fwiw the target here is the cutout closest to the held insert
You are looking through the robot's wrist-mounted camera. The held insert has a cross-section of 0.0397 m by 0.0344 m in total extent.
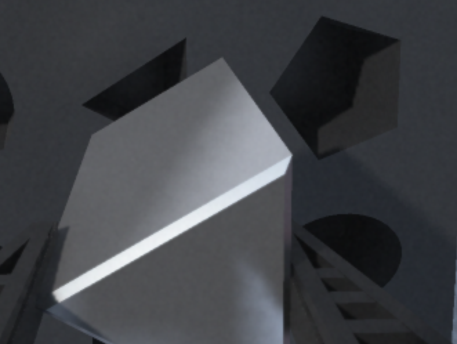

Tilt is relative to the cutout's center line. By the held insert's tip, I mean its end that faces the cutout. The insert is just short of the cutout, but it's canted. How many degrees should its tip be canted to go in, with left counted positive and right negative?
+11°

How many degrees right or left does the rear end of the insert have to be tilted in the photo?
11° right.

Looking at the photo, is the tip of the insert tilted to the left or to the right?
To the right.
